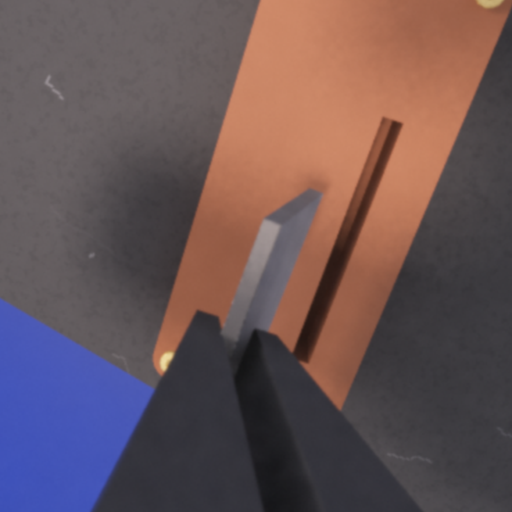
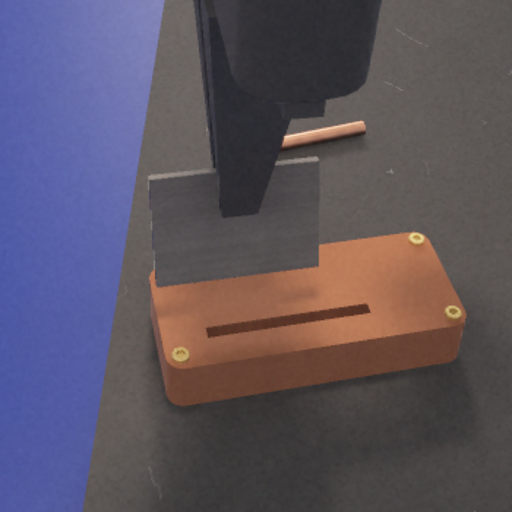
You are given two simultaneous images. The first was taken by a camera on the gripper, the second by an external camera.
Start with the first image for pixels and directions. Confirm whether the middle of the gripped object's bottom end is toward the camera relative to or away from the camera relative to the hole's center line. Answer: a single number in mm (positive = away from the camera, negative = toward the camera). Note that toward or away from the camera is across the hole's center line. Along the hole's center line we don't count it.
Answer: 11
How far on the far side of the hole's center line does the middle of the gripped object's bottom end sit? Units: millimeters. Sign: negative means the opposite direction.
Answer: 11
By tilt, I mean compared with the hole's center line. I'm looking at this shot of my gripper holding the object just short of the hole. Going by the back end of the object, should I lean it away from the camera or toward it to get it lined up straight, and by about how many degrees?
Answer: Away from the camera, 4°
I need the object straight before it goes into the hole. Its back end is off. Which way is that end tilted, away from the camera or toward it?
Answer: Toward the camera.
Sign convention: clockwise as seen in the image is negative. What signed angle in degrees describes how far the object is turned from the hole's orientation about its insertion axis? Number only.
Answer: -2
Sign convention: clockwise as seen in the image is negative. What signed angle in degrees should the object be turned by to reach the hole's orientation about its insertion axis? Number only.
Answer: 2
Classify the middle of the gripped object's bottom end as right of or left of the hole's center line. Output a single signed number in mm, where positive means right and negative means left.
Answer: -19
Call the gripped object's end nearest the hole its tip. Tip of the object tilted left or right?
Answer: Right
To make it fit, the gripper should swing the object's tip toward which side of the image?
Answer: Left
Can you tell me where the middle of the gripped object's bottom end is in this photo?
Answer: (267, 313)
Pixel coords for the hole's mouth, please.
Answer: (343, 248)
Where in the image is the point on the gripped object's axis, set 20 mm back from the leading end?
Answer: (247, 338)
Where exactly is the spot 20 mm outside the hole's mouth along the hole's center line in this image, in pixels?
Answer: (348, 269)
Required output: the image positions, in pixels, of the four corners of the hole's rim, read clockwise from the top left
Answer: (382, 116), (403, 123), (308, 364), (290, 358)
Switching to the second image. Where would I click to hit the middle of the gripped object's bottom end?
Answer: (237, 274)
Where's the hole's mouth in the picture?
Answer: (289, 320)
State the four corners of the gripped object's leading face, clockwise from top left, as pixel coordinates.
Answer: (155, 283), (316, 262), (318, 267), (156, 288)
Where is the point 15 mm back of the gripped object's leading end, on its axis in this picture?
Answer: (236, 241)
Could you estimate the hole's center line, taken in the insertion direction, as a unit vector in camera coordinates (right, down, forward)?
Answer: [-0.04, 0.79, 0.61]
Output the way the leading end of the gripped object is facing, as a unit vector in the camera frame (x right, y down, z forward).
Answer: [0.02, 0.89, 0.45]
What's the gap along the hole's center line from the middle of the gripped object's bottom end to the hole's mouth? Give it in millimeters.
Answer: 14 mm
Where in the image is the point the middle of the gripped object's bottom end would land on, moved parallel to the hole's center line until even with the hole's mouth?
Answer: (236, 301)
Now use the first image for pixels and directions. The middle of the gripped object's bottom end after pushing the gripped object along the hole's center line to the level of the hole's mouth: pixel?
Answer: (269, 295)
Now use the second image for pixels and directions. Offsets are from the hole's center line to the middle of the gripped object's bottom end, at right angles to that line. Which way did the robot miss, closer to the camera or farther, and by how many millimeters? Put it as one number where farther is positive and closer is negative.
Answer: +8 mm
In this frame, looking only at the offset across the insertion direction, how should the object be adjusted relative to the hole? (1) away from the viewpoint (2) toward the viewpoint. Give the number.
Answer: 2
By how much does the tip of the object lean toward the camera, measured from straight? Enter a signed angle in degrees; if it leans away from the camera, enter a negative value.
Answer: 11°
